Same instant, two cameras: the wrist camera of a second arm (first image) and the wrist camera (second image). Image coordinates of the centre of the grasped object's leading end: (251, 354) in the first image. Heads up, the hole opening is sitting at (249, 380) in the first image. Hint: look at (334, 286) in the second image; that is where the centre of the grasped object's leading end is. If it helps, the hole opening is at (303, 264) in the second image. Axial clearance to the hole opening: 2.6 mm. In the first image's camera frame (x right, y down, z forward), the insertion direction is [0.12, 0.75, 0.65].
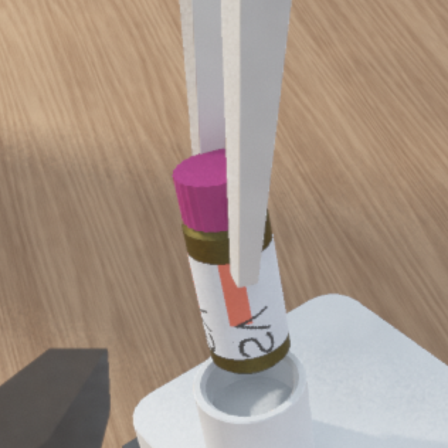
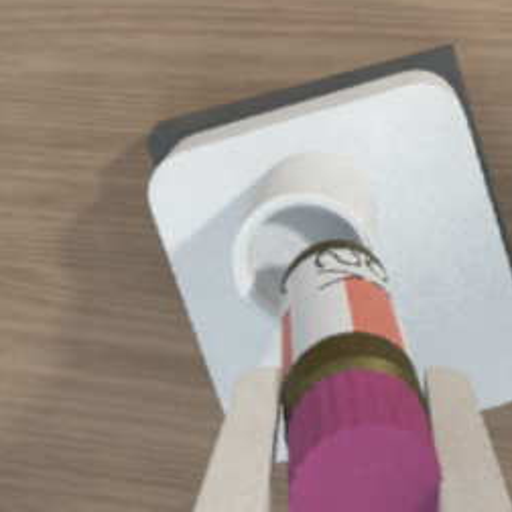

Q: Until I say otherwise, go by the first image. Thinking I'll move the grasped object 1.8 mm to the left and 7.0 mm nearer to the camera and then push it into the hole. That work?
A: Not yet. Tilt the grasped object's back end 8° nearer to the camera, pivoting on its leading end. Then make that move, and push it straight in.
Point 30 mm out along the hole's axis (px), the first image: (234, 294)
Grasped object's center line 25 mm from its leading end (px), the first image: (236, 276)
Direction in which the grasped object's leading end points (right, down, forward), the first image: [0.15, 0.82, 0.55]
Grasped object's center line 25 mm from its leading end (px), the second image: (345, 357)
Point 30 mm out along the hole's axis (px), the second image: (286, 347)
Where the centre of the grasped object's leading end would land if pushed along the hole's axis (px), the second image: (334, 279)
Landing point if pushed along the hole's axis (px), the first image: (252, 361)

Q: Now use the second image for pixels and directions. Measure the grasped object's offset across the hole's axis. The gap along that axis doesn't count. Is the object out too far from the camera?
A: Yes

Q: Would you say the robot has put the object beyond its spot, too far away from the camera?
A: Yes

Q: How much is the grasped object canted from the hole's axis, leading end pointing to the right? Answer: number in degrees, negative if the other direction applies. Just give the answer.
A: -8

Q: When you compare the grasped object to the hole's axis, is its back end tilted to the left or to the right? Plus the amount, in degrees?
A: 8° right
